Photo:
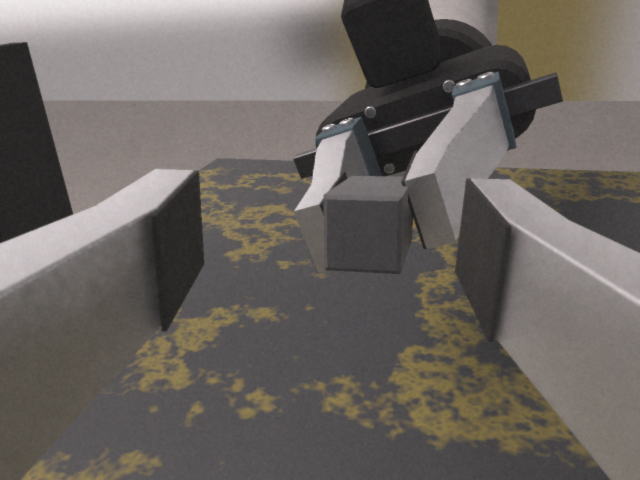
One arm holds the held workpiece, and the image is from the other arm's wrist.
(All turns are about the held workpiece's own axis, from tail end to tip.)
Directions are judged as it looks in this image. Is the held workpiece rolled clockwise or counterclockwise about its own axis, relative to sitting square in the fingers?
clockwise
